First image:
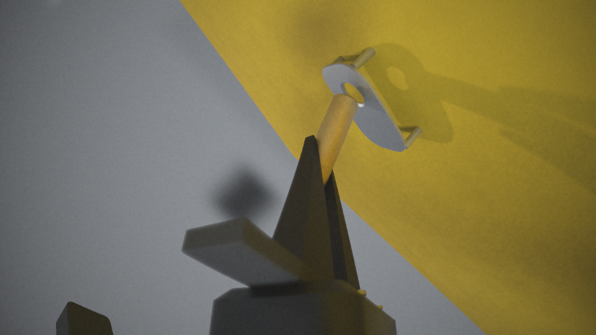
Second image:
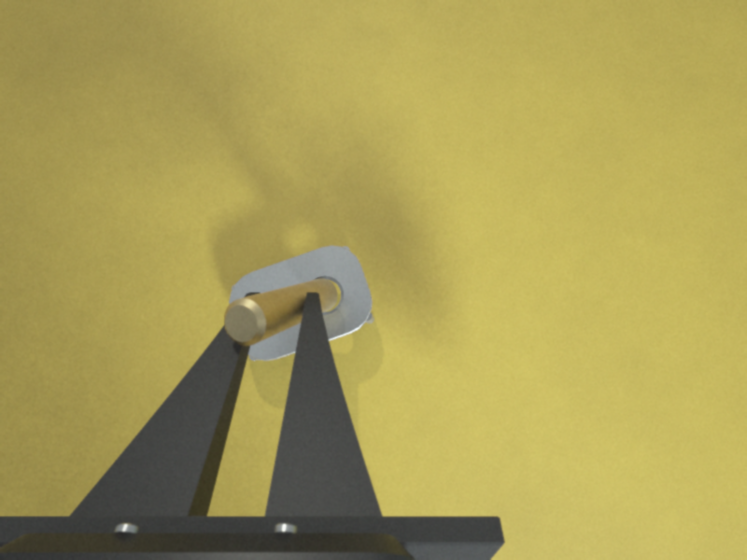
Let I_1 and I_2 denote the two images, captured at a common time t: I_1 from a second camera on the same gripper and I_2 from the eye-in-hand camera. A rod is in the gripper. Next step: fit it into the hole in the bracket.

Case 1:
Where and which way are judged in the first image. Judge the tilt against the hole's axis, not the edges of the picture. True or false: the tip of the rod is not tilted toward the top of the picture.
False
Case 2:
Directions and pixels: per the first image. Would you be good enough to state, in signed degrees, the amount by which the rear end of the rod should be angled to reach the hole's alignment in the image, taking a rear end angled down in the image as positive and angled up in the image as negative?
-20.6°
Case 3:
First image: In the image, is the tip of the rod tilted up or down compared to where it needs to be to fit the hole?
up
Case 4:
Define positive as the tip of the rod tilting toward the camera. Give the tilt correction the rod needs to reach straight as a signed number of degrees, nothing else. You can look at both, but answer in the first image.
5.1
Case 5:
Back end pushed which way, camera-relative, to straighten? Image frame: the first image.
Away from the camera.
